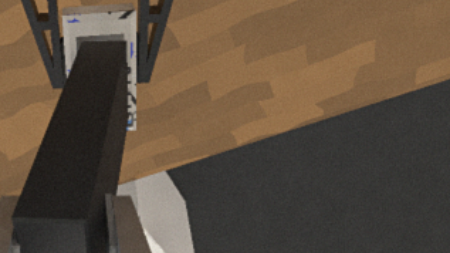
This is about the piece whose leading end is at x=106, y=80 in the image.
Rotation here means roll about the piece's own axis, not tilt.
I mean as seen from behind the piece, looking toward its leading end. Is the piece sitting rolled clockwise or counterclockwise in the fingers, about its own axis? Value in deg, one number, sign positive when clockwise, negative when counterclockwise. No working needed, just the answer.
-5
